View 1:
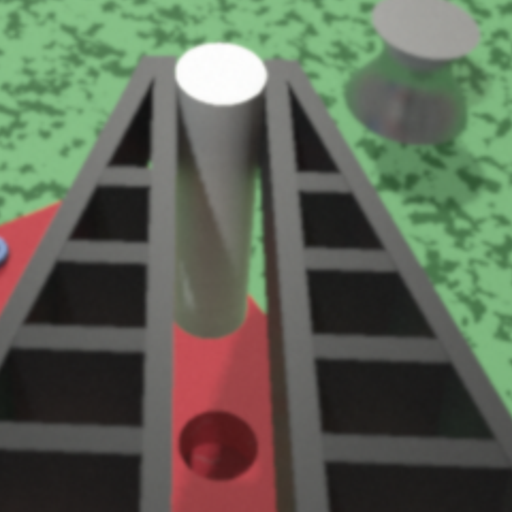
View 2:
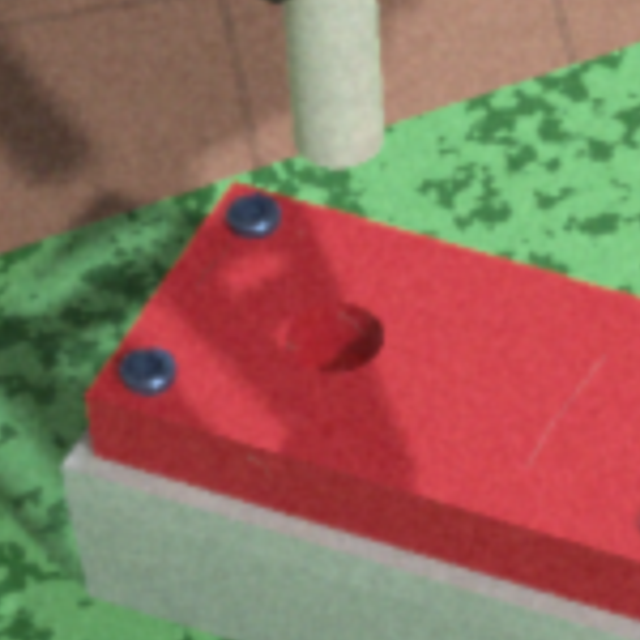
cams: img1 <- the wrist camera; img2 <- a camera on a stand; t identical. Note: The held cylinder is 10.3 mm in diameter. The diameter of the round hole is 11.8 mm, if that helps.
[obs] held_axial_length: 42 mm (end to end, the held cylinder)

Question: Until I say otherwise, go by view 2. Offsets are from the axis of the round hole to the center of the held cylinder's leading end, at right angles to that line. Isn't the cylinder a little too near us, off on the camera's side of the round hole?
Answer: No

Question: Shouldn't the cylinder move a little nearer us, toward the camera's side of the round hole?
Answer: Yes

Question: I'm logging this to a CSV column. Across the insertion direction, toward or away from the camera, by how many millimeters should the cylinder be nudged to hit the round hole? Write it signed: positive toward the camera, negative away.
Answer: 1

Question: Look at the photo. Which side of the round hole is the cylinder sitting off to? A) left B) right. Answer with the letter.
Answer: B

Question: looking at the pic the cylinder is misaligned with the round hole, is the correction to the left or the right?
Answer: to the left

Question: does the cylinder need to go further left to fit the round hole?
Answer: yes
